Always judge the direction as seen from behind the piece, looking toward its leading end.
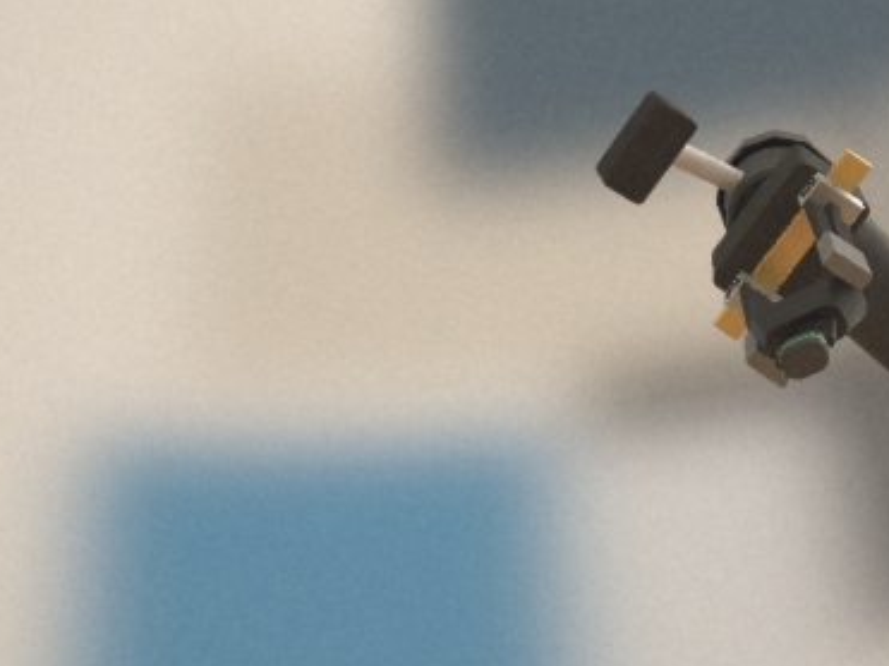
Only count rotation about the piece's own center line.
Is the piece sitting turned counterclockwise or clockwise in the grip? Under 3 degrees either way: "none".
counterclockwise
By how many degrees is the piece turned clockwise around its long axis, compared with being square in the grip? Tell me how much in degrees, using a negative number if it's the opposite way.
-27
